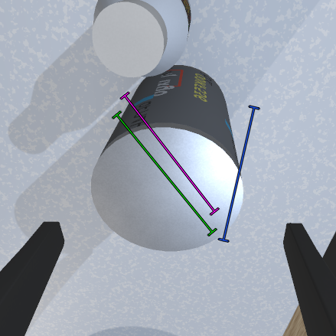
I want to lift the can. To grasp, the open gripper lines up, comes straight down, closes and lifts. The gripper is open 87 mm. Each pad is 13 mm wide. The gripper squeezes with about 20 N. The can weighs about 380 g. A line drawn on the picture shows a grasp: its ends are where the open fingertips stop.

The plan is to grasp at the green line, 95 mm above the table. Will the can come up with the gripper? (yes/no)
yes
